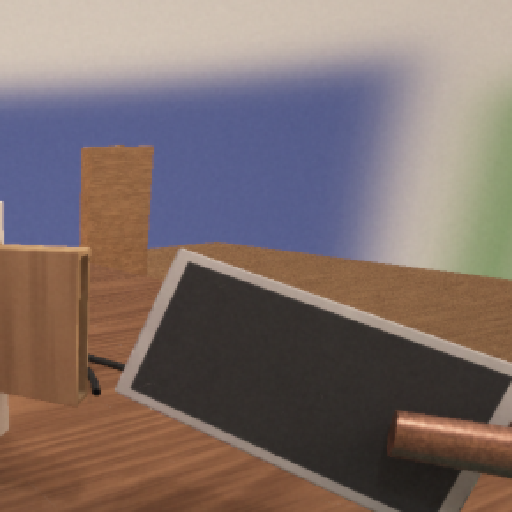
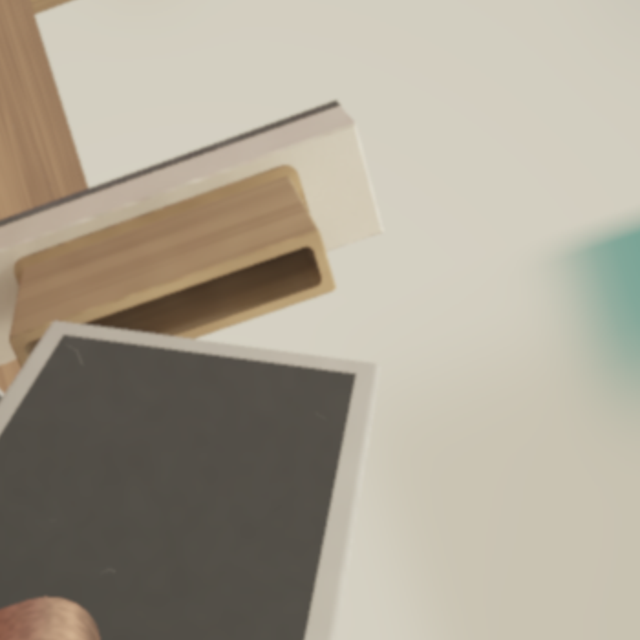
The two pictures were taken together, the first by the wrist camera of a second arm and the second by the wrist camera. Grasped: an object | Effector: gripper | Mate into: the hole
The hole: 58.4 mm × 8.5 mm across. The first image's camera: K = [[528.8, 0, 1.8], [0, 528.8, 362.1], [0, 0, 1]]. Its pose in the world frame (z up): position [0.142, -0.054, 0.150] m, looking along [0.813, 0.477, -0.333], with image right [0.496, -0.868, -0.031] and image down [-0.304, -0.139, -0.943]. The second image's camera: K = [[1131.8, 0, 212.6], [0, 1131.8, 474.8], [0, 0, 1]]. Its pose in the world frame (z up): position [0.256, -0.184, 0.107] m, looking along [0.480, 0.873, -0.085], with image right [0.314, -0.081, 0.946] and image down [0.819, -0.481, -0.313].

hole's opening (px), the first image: (83, 329)
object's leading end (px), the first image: (146, 321)
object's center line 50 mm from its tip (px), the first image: (285, 377)
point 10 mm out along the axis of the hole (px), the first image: (107, 332)
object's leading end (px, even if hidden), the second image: (212, 357)
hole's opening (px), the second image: (172, 314)
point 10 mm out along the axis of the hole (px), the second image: (175, 333)
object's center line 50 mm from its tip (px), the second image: (139, 538)
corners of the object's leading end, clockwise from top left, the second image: (56, 322), (375, 365), (371, 393), (58, 351)
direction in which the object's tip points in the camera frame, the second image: [0.20, -0.58, 0.79]
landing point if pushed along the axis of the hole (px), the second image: (202, 307)
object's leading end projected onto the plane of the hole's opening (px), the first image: (84, 315)
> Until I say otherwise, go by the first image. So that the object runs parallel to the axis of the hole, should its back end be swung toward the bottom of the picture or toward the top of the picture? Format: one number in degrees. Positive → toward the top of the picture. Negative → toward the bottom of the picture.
16
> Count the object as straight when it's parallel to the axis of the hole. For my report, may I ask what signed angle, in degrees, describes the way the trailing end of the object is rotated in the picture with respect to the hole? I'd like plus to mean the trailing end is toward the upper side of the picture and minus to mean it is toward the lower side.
-16°
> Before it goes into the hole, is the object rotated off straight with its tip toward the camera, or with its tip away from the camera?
It's rotated with its tip toward the camera.
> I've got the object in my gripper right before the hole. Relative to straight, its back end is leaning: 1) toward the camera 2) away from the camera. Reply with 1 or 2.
2
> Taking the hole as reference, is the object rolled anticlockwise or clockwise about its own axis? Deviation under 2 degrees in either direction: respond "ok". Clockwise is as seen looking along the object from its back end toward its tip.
clockwise
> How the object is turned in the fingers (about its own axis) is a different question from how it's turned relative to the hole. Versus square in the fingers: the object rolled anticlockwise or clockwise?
clockwise
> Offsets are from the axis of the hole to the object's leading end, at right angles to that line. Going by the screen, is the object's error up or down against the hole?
The error is up on the screen.
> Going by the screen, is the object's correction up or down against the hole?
The correction is down on the screen.
